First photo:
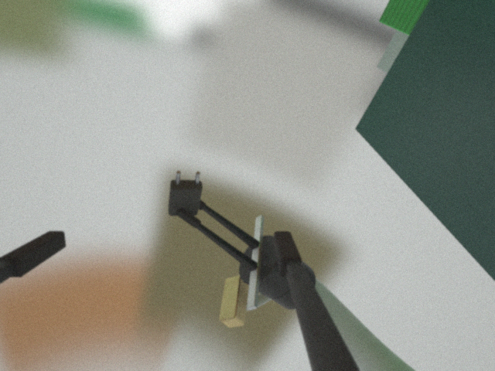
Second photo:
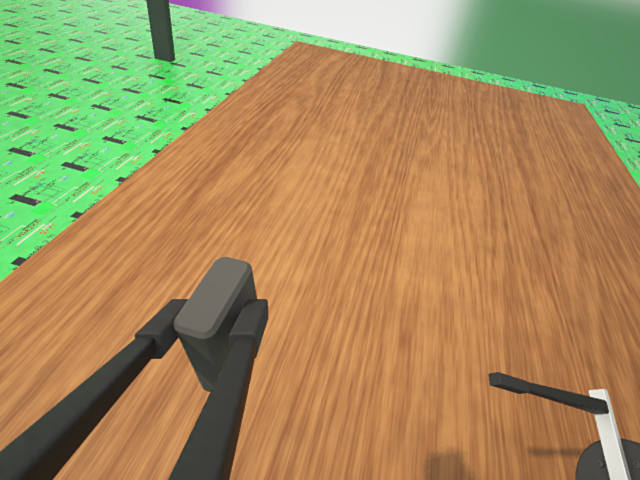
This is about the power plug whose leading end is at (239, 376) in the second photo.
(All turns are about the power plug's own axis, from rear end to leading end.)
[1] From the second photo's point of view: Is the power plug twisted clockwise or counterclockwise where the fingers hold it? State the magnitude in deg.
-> clockwise, 18°
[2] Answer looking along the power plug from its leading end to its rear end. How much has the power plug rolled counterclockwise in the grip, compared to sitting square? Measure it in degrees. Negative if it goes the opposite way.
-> 18
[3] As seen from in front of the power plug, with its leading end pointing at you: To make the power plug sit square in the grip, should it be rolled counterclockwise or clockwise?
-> clockwise
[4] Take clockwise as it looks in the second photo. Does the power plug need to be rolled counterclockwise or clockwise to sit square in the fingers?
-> counterclockwise
